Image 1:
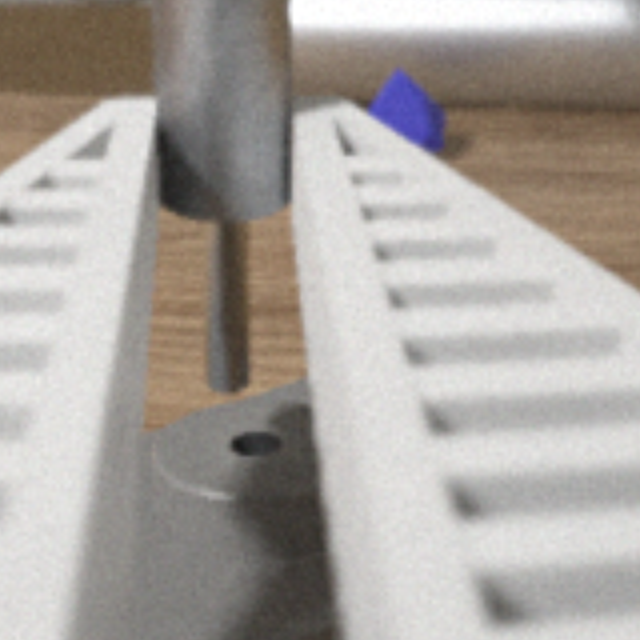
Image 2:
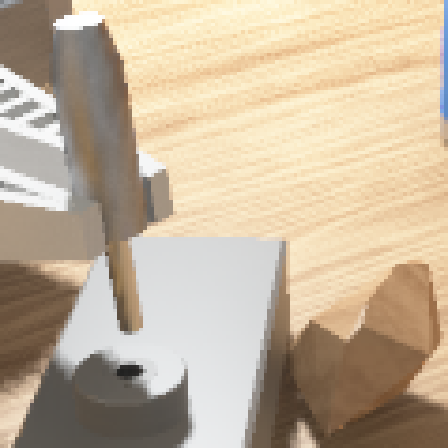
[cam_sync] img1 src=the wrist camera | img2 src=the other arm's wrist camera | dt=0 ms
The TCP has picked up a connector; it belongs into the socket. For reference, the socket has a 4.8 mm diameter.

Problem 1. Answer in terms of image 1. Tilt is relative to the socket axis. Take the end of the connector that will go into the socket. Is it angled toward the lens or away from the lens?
Away from the lens
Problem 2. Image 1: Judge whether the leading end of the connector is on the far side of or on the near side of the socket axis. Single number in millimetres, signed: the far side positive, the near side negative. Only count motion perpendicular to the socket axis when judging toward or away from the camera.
-1
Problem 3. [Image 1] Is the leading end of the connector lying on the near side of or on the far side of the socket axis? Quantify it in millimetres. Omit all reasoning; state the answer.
Near side, 1 mm
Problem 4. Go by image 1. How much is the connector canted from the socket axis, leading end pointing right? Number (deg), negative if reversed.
-2
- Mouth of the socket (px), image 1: (255,444)
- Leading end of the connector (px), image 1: (227,386)
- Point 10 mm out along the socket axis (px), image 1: (250,343)
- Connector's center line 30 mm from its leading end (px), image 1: (223,54)
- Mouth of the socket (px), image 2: (129,371)
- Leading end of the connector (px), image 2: (132,330)
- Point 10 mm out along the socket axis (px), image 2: (125,317)
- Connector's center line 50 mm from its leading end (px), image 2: (80,27)
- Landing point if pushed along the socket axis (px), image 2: (134,364)
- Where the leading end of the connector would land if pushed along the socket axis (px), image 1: (231,450)
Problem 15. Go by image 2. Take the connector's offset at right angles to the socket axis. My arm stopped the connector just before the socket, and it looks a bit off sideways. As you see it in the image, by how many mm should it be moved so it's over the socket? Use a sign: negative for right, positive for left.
+1 mm
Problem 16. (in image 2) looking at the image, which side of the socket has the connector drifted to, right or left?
right
